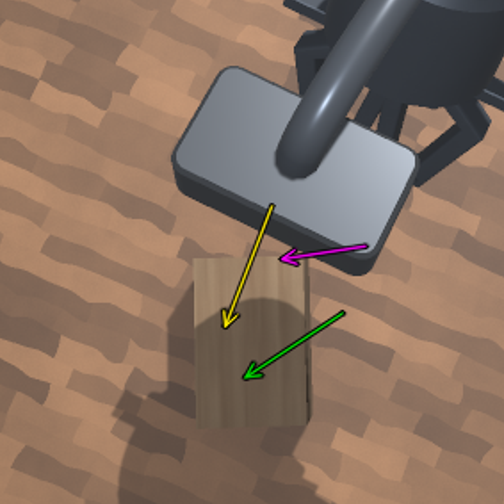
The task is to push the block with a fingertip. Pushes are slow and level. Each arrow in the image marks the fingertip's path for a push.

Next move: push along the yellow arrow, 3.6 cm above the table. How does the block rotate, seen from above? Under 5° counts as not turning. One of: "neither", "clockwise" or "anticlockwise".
anticlockwise
